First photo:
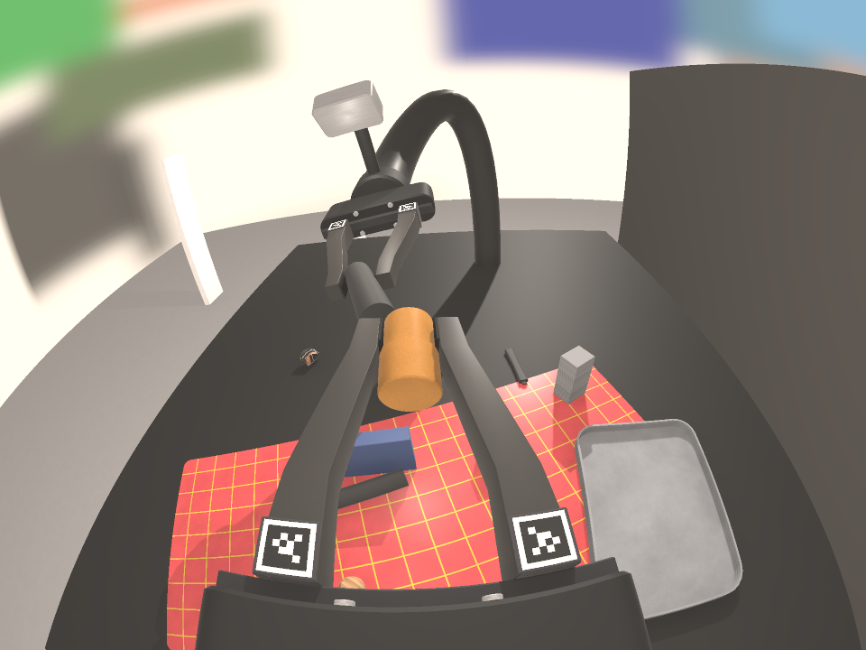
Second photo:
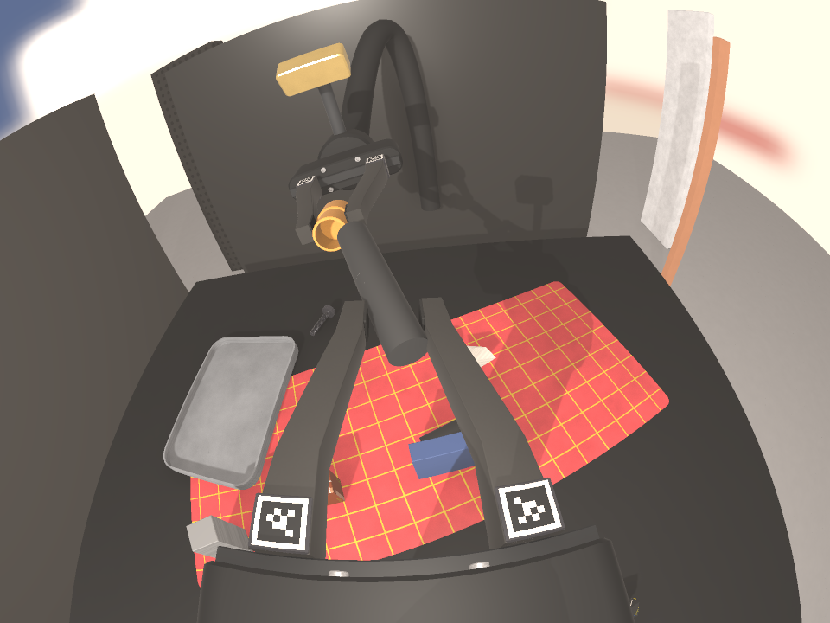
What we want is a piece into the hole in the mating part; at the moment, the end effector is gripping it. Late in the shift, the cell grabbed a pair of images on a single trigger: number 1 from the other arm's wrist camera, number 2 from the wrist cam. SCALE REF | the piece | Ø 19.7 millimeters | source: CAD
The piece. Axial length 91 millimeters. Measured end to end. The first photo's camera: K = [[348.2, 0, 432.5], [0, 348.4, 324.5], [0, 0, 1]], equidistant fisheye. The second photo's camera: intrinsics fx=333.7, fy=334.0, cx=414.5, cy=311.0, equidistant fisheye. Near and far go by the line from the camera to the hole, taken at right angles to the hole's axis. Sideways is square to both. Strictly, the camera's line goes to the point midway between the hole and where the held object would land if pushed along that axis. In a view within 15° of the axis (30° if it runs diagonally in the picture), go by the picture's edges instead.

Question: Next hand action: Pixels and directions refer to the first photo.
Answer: Tilt the piece's back end 13 degrees right and 22 degrees toward the camera, pivoting on its tip. Move the piece 14 mm right and 4 mm toward the camera. Then push it straight in.
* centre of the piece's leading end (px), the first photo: [379, 321]
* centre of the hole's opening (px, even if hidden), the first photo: [408, 324]
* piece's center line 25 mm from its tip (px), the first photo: [371, 304]
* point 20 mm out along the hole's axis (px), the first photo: [408, 297]
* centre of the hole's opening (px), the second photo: [330, 234]
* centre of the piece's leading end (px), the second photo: [352, 234]
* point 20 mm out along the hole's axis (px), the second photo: [325, 246]
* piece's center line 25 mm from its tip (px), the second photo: [364, 259]
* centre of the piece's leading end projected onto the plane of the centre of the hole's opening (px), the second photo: [353, 232]
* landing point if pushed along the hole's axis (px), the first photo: [378, 329]
